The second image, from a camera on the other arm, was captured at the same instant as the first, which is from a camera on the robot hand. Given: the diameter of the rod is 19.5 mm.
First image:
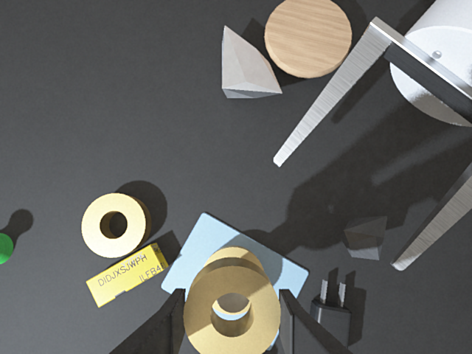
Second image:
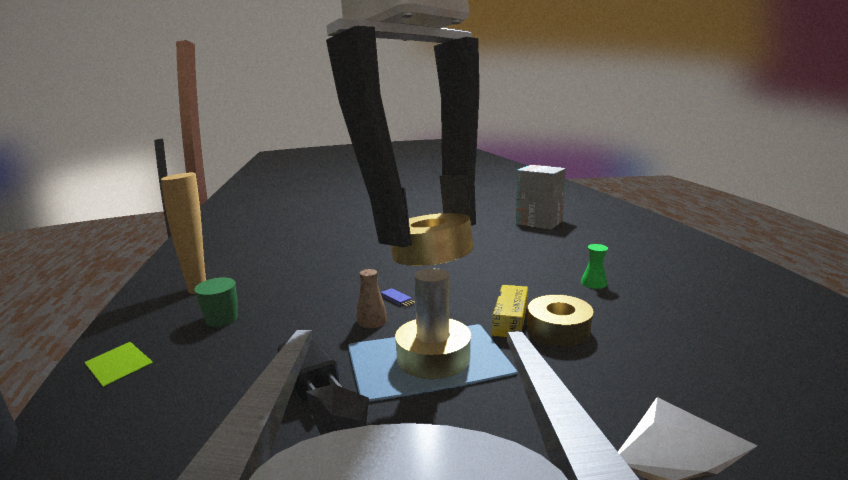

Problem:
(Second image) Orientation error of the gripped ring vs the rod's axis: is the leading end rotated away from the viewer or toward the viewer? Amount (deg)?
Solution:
toward, 4 degrees
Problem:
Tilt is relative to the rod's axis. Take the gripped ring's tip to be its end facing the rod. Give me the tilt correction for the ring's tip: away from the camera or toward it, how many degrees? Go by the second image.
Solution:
Away from the camera, 4°
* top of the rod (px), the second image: (431, 274)
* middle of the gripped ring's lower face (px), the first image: (231, 300)
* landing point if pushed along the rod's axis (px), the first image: (231, 294)
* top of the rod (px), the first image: (233, 294)
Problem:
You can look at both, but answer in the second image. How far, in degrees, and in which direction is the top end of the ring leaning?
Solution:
7° to the left
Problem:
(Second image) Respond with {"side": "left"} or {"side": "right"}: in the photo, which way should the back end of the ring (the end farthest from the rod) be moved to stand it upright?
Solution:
{"side": "right"}
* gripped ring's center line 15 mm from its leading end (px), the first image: (232, 313)
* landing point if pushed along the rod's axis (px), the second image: (433, 274)
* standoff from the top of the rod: 12.8 mm
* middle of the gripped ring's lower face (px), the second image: (433, 252)
